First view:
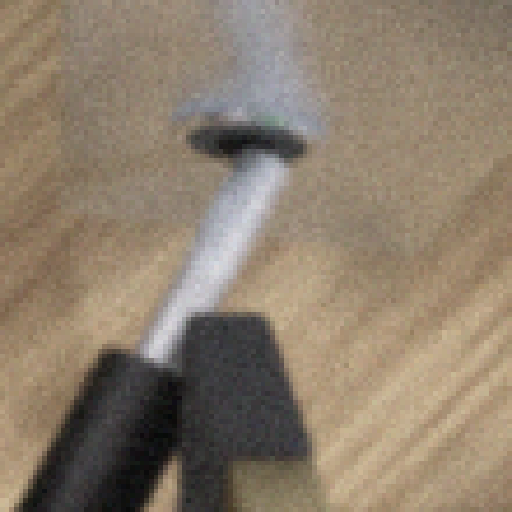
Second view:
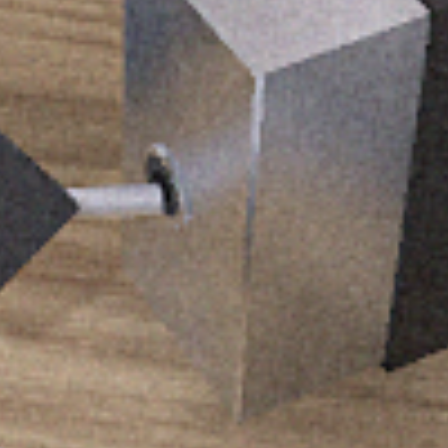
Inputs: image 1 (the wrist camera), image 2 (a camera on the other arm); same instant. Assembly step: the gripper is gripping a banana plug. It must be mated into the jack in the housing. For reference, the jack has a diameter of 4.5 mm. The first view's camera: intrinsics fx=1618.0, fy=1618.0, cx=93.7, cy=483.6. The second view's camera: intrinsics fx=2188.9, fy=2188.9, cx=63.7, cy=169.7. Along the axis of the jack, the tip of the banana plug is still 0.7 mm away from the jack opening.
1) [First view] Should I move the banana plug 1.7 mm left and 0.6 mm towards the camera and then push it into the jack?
No. Swing the banana plug's back end 20.6° right and 5.4° away from the camera, pivoting on its tip. Then make that move, and slide it straight in.
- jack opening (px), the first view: (246, 144)
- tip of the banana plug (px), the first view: (268, 158)
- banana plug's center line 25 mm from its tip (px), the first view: (104, 464)
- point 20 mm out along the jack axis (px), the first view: (214, 422)
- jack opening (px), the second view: (161, 186)
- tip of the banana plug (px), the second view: (163, 199)
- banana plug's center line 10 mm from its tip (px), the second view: (86, 202)
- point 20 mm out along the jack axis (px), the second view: (22, 238)
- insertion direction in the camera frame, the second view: [0.89, -0.33, 0.32]
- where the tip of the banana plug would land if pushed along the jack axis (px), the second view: (168, 197)
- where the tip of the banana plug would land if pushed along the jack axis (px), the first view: (269, 149)

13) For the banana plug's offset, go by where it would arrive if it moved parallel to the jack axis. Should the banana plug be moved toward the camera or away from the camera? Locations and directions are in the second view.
away from the camera

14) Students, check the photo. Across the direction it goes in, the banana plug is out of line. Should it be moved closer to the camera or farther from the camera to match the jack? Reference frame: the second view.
Farther
